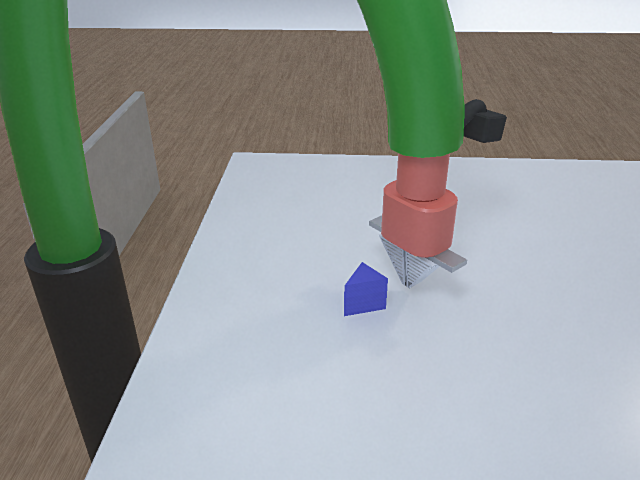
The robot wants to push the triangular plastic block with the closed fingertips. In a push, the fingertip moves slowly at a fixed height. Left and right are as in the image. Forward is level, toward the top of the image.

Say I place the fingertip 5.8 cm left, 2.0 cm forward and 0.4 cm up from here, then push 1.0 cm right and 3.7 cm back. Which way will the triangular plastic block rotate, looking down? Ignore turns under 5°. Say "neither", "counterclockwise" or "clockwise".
clockwise
